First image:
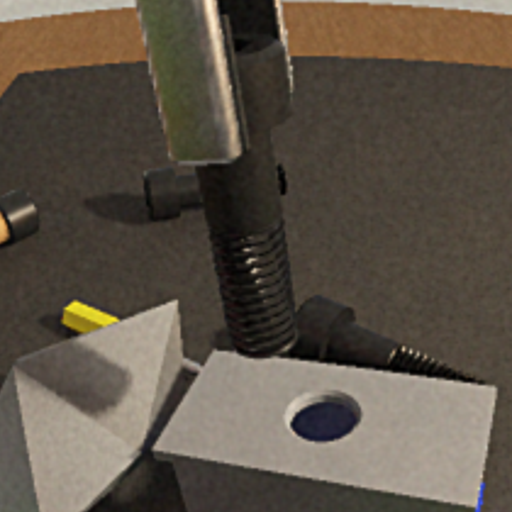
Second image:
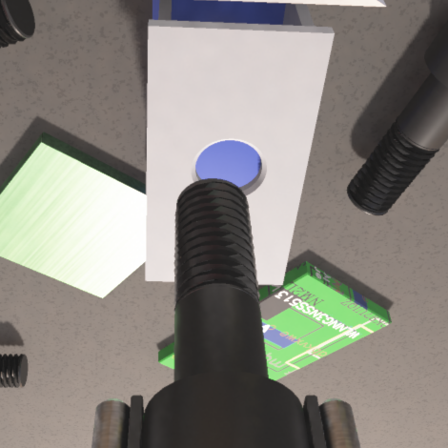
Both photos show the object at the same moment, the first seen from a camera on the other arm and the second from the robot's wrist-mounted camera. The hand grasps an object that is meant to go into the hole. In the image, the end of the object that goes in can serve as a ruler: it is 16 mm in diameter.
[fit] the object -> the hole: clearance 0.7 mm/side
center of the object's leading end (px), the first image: (264, 339)
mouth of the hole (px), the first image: (323, 414)
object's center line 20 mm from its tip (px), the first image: (251, 262)
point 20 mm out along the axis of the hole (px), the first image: (317, 351)
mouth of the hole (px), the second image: (228, 170)
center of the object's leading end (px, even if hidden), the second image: (211, 205)
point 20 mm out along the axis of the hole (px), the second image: (233, 221)
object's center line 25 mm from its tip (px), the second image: (216, 290)
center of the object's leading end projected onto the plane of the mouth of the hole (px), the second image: (207, 136)
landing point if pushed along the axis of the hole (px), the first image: (277, 425)
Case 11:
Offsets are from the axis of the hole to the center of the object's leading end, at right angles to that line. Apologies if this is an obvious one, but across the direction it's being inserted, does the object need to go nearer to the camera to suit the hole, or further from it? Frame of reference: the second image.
further
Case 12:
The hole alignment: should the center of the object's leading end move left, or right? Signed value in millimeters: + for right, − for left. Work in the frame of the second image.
5
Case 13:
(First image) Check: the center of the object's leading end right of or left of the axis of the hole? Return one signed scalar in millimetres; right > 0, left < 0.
-12
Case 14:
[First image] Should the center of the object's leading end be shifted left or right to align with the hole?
right
